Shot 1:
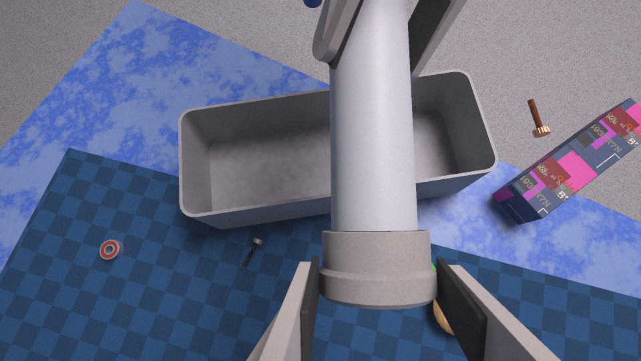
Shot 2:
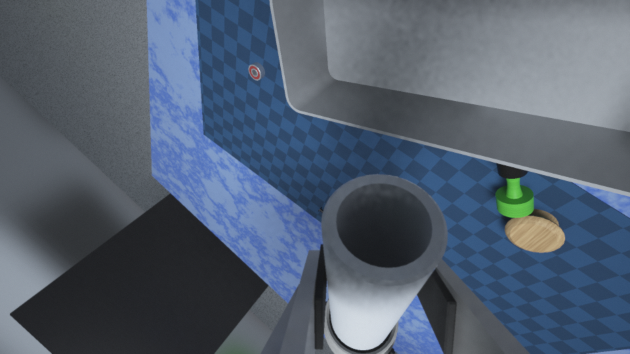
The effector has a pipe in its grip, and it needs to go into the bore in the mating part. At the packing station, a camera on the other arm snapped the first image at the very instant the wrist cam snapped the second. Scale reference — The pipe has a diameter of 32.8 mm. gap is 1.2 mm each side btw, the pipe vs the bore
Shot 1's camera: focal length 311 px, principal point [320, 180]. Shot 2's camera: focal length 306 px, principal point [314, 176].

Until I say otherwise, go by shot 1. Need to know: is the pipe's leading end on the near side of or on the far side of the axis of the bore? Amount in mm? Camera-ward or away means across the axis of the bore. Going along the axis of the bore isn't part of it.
near side, 0.1 mm

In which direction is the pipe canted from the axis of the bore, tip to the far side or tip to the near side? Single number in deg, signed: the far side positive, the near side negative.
0

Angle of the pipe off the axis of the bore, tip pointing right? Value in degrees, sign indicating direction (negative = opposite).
0

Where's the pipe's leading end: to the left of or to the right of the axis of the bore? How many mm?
left, 0.2 mm

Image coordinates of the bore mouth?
[374, 230]

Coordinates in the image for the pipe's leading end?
[373, 229]

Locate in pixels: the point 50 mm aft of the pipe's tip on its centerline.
[369, 105]

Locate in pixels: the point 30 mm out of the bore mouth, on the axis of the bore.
[371, 154]

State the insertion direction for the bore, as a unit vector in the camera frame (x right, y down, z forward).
[0.01, 0.99, -0.13]

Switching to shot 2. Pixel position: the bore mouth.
[360, 316]

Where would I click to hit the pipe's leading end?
[360, 316]

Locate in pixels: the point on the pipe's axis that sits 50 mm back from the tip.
[367, 289]

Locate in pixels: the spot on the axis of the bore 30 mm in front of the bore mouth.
[364, 302]

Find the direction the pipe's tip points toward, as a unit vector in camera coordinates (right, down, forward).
[0.07, 0.59, 0.80]

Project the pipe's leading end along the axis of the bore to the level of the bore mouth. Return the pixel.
[360, 316]

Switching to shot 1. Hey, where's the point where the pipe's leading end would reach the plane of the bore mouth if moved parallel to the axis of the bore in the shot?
[373, 230]
